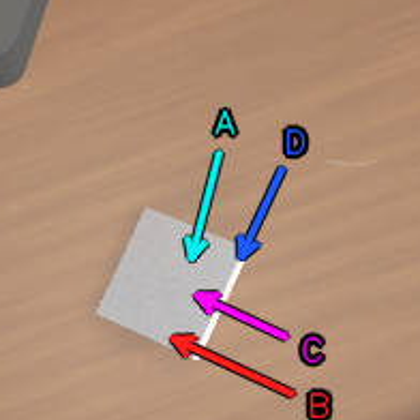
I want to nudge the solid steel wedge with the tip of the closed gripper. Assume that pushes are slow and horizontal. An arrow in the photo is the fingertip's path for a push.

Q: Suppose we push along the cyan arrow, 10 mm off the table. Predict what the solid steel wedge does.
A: It slides along with almost no turn.
